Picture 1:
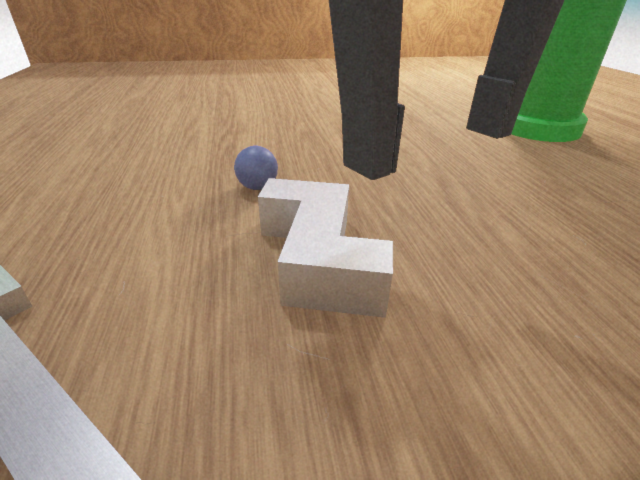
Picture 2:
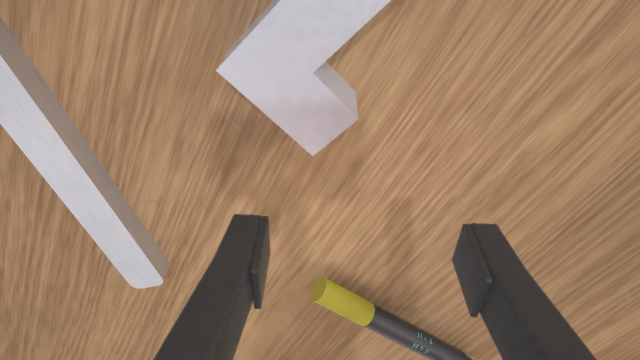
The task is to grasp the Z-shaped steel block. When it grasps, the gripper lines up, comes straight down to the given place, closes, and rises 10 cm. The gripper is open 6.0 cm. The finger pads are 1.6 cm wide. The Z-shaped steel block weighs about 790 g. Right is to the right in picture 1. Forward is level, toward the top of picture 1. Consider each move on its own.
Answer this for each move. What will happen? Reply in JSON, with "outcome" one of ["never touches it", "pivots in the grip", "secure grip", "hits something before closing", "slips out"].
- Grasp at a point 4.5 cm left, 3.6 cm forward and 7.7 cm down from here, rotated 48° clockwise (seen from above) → {"outcome": "secure grip"}
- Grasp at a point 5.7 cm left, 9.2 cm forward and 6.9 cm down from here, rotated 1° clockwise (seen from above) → {"outcome": "hits something before closing"}
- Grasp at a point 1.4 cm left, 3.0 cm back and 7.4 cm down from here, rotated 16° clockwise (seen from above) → {"outcome": "never touches it"}
